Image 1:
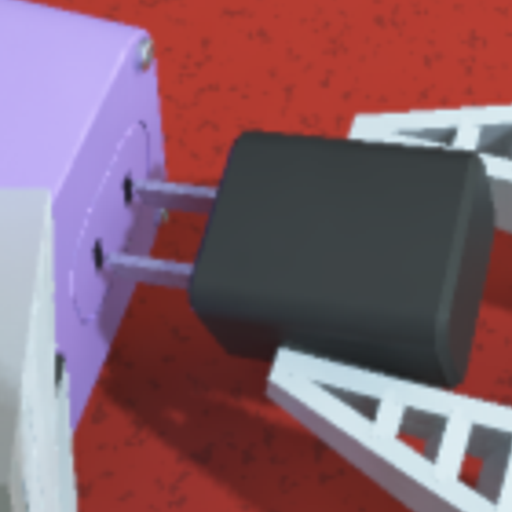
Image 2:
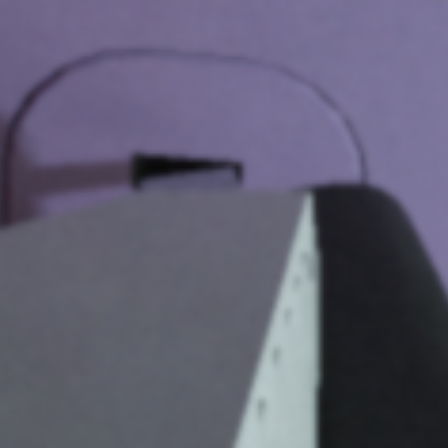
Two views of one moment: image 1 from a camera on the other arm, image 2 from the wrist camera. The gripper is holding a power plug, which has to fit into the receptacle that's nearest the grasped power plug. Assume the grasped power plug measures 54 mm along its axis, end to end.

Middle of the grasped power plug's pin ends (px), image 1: x=126, y=228
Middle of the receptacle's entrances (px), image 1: x=113, y=222
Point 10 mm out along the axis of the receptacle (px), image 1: x=173, y=239
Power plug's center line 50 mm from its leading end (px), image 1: x=446, y=270
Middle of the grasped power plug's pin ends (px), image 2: x=196, y=259
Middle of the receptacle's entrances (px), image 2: x=182, y=254
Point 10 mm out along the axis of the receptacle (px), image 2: x=165, y=322
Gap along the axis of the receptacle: 2.7 mm
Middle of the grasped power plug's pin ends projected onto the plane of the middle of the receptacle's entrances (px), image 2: x=200, y=242
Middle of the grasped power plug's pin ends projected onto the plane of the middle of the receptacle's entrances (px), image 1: x=110, y=224
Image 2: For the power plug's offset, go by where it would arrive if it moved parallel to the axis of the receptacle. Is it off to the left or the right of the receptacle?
right
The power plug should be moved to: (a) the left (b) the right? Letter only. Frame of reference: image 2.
a
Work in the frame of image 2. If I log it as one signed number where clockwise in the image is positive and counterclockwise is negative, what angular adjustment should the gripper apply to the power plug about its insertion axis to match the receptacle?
8°
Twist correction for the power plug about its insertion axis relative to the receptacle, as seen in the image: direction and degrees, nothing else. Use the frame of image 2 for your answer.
clockwise 8°
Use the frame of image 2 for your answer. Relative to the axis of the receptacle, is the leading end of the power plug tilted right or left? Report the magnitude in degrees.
Left, 14°
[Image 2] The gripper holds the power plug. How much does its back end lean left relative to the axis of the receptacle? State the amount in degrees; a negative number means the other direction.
-14
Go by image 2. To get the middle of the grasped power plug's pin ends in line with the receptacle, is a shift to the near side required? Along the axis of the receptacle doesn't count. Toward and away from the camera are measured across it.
No
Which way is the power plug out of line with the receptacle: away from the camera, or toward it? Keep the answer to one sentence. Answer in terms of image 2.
It is out of line toward the camera.
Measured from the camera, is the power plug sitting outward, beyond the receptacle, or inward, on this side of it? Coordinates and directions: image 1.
Inward
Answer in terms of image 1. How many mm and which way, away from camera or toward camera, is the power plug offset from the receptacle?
1.6 mm toward the camera.
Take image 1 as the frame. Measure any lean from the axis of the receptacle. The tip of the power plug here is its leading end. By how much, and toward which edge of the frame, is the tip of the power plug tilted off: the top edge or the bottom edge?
7° toward the bottom edge
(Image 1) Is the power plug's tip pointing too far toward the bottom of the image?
Yes
